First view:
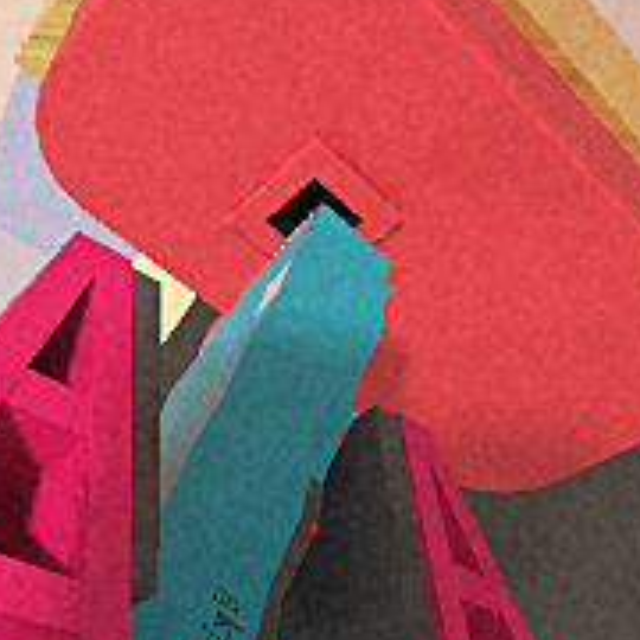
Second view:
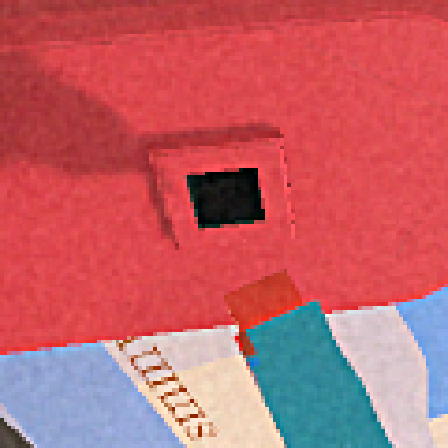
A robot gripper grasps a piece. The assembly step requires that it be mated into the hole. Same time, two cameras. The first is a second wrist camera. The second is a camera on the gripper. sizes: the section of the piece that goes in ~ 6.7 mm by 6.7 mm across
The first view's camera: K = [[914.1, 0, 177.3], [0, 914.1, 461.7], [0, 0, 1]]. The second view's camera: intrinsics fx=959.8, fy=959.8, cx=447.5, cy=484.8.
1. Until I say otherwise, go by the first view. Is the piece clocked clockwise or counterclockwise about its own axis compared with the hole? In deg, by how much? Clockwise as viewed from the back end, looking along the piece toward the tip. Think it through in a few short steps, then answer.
Across its tip, its midline runs from [295, 230] to [350, 277]
Matched to the hole, that would run from [298, 227] to [347, 280]
So it's rolled about 7° counterclockwise
Answer: 7° counterclockwise
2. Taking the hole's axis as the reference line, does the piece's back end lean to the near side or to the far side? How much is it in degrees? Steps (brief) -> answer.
If it were straight, the piece would be seen about 37° from end-on
It's seen about 27° from end-on
Its back end leans 37 - 27 = 10° to the near side, so its tip points to the far side
Answer: 10° to the near side
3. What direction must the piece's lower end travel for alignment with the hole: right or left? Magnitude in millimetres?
1.1 mm left
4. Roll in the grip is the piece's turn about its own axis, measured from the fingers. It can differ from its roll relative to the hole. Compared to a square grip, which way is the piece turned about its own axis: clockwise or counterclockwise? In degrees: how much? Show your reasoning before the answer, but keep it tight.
Across its tip, its midline runs from [295, 230] to [350, 277]
Square in the fingers, that would run from [297, 227] to [347, 280]
So it's rolled about 7° counterclockwise
Answer: 7° counterclockwise
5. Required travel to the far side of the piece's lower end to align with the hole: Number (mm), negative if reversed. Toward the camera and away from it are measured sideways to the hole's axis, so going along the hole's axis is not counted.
4.4
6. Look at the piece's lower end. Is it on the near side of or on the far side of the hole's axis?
Near side
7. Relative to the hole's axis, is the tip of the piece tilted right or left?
Right
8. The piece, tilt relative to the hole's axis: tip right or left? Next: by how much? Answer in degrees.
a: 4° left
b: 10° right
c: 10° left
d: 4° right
b
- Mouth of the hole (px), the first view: [313, 221]
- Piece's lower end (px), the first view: [322, 253]
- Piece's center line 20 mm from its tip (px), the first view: [267, 368]
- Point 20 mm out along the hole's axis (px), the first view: [303, 353]
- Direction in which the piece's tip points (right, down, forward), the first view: [0.33, -0.60, 0.73]
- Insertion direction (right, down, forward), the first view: [0.14, -0.76, 0.64]
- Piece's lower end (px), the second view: [262, 302]
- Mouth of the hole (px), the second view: [226, 199]
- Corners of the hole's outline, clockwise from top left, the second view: [186, 176], [255, 168], [264, 220], [199, 228]
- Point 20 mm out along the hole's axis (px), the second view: [241, 345]
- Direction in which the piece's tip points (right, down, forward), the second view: [-0.43, -0.77, 0.46]
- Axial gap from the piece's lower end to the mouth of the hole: 11.3 mm
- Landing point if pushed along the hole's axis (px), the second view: [253, 225]
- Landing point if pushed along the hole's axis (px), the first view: [327, 184]
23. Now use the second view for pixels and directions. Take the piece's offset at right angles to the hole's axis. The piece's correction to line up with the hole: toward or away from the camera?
Toward
